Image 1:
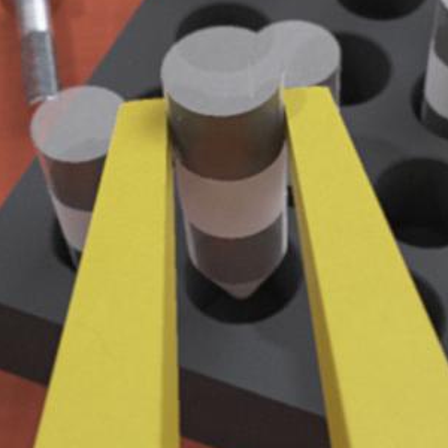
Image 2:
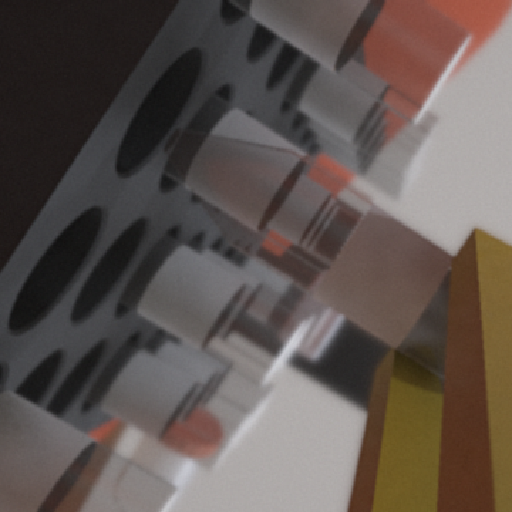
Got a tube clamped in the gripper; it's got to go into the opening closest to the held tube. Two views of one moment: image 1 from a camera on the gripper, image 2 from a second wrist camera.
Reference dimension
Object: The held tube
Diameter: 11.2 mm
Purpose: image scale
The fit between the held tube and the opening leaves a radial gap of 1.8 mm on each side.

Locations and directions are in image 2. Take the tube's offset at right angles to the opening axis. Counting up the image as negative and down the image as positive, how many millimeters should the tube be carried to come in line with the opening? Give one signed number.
-2 mm

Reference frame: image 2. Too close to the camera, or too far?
Too close.

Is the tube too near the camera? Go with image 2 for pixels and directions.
Yes

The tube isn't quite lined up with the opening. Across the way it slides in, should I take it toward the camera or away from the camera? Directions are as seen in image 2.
away
